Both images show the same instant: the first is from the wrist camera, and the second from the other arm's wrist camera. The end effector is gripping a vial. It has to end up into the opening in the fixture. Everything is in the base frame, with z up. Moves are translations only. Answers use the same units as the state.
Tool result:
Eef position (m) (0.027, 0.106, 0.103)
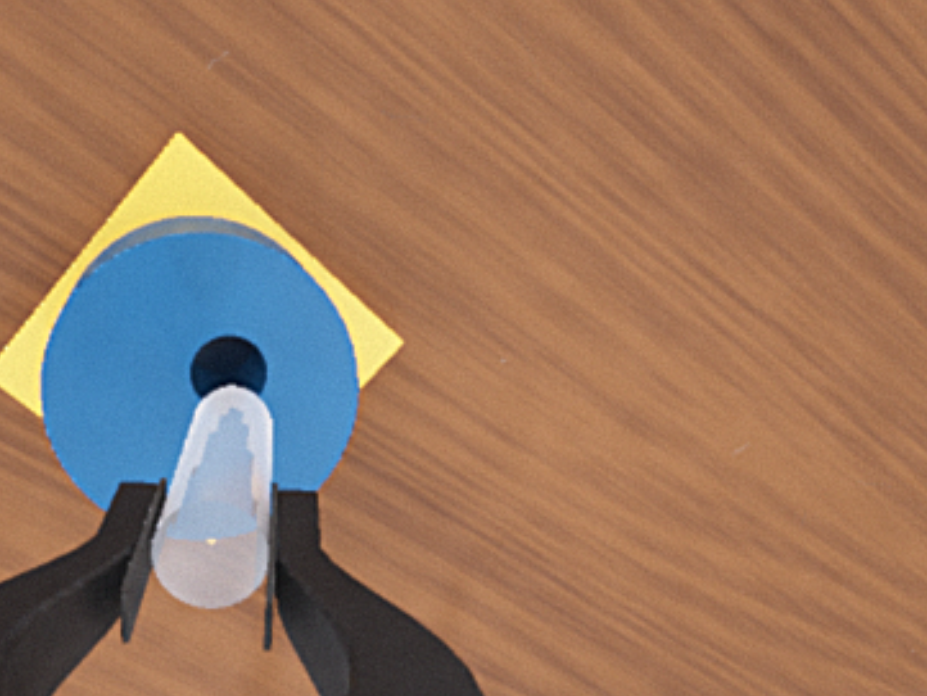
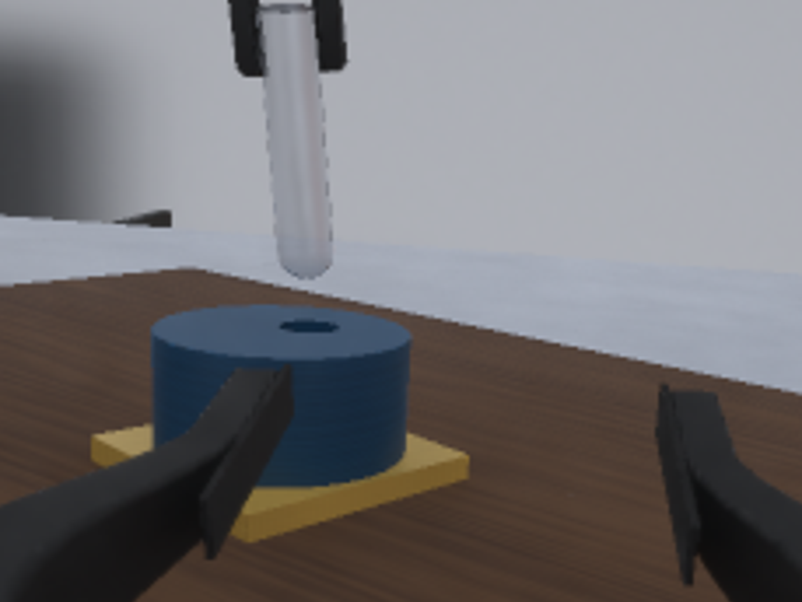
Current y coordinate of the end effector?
0.106 m
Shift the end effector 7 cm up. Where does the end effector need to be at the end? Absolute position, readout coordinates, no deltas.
(0.027, 0.106, 0.173)
